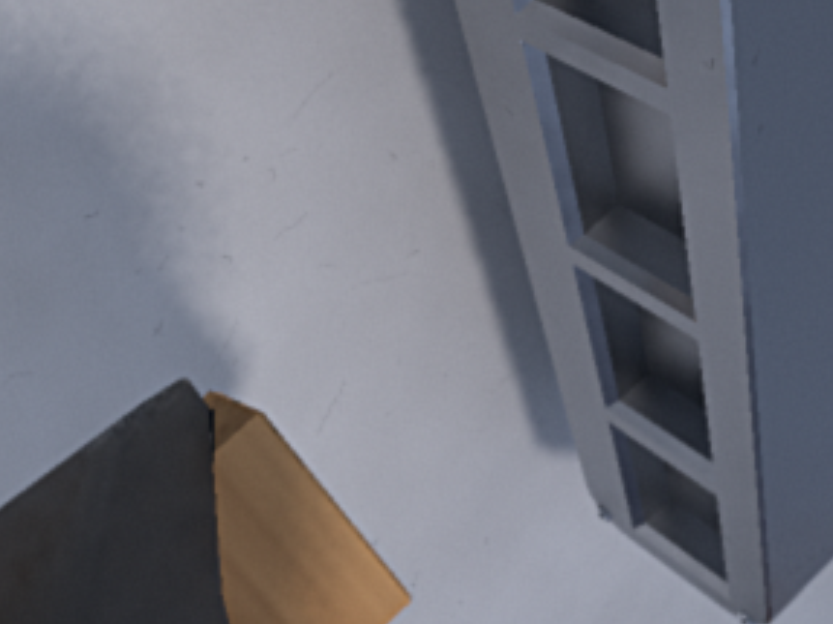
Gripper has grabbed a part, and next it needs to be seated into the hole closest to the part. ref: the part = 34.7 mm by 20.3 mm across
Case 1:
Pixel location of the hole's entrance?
[613, 188]
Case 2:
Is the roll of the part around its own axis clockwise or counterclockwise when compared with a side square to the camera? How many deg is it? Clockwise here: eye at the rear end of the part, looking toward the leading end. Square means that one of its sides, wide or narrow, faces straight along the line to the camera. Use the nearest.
23° clockwise
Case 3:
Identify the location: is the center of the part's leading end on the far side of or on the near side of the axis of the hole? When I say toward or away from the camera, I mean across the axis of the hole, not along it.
Far side
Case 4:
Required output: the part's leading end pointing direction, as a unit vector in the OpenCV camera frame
[0.72, -0.67, 0.16]
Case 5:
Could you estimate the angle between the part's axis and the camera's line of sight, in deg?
82
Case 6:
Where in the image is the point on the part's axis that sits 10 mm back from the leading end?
[259, 541]
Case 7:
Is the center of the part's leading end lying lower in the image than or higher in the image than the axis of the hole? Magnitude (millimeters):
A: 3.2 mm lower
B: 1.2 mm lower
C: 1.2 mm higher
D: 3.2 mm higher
A
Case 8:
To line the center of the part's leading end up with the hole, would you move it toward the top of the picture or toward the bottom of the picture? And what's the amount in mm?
3.2 mm up
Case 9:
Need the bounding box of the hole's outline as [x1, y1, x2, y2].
[534, 57, 684, 307]
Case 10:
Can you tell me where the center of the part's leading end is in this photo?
[313, 492]
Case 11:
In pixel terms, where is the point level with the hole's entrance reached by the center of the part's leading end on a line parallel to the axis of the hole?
[618, 214]
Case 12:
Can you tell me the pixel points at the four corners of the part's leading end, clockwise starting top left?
[218, 391], [263, 412], [409, 593], [355, 559]
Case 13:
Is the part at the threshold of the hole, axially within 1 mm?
No
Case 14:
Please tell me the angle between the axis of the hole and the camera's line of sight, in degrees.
63
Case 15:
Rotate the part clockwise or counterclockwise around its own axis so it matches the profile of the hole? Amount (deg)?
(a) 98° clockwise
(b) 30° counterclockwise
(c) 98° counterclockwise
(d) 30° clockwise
d
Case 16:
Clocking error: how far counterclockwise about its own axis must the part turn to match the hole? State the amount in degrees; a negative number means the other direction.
-30
